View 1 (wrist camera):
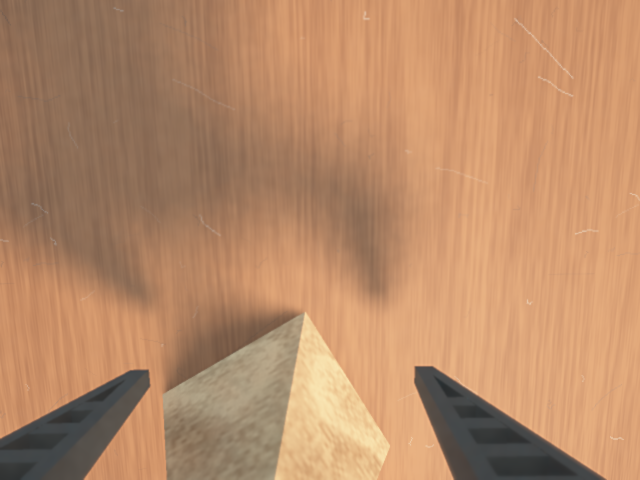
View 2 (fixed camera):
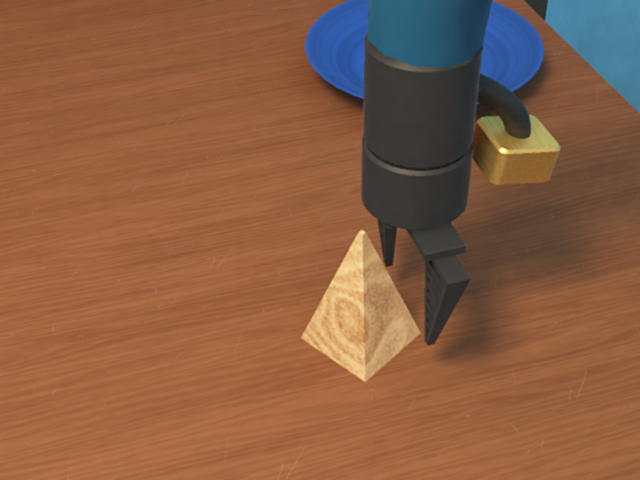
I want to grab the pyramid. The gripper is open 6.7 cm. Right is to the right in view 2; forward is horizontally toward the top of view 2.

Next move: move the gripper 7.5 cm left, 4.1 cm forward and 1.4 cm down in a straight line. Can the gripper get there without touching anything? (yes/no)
no
